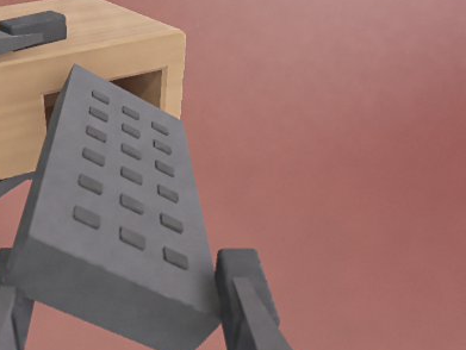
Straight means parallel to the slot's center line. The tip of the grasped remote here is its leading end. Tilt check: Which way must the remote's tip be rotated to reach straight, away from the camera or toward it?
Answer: The tip must be rotated 25° toward the camera.

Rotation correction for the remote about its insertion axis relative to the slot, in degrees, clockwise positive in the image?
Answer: -29

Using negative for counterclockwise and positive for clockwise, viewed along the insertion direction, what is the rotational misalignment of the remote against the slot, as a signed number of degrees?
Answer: +29°

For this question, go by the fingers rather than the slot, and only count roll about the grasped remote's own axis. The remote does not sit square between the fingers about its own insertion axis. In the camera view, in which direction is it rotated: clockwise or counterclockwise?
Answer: Clockwise

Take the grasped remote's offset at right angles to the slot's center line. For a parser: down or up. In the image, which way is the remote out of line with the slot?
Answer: up

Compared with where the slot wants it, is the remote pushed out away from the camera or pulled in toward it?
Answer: Pulled in

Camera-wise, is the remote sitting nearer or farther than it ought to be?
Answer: nearer

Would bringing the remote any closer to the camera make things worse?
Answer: Yes

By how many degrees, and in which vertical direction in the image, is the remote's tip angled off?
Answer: 18° up

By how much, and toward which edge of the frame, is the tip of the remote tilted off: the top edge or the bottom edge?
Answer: 18° toward the top edge
